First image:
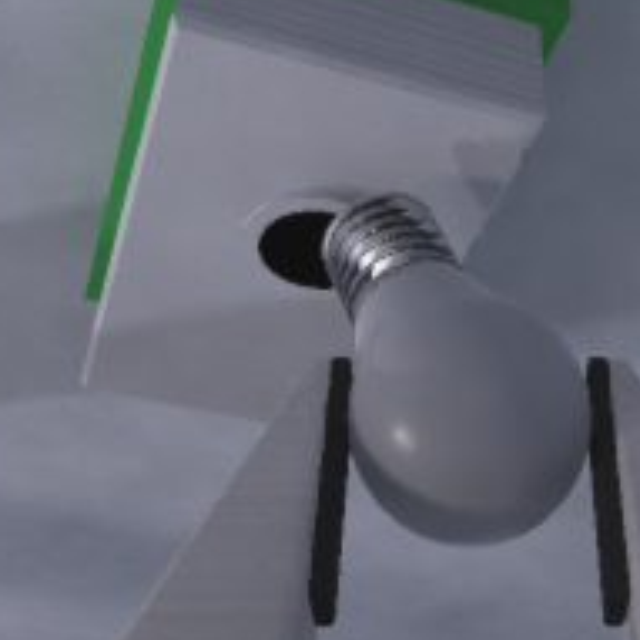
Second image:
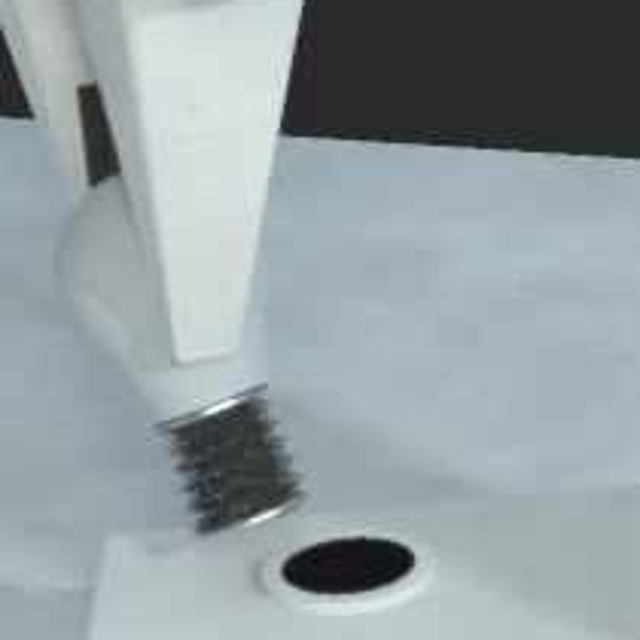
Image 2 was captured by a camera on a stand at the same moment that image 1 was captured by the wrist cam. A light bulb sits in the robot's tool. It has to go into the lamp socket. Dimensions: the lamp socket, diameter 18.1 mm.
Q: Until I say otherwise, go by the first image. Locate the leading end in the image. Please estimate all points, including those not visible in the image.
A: (377, 236)

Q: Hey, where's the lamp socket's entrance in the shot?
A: (318, 251)

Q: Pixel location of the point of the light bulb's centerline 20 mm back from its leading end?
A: (425, 330)

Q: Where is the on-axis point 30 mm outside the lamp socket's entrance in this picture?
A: (296, 427)

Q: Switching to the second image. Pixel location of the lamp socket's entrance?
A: (348, 565)

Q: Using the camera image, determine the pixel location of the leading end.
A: (254, 520)

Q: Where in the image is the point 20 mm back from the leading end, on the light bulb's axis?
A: (200, 382)

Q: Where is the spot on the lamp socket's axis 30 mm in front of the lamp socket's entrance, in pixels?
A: (325, 355)

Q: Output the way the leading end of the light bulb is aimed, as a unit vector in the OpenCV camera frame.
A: [0.36, 0.93, 0.09]

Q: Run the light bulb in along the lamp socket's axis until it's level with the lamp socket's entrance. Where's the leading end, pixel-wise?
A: (258, 555)

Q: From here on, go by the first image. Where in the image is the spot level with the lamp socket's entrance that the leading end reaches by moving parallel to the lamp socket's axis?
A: (379, 209)

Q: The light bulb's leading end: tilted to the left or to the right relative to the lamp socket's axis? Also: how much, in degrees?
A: 20 degrees left

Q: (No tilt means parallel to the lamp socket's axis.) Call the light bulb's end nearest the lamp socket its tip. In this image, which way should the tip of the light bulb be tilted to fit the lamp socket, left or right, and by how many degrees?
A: Right, 20 degrees

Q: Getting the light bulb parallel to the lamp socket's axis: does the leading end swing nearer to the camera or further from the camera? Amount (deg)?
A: 12 degrees nearer

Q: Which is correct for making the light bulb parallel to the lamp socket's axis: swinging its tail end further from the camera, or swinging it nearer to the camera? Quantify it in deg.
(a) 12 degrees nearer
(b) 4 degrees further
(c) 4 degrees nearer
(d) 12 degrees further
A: d

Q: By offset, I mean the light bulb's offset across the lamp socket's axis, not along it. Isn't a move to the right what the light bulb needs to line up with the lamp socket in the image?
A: No

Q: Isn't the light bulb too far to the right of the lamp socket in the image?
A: Yes

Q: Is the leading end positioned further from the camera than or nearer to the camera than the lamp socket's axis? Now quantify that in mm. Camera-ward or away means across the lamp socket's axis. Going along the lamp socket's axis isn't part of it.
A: 10.5 mm nearer

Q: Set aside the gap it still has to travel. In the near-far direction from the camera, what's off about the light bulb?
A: It's too near the camera.

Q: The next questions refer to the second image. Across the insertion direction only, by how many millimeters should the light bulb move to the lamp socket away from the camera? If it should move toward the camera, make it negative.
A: -6.4 mm

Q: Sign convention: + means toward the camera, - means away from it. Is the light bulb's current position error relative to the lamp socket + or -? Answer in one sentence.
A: The error is -.

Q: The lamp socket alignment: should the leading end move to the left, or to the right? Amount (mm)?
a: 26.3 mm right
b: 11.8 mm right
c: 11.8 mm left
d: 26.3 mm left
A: b

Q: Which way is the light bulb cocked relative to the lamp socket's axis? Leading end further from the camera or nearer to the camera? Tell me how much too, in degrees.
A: 19 degrees nearer
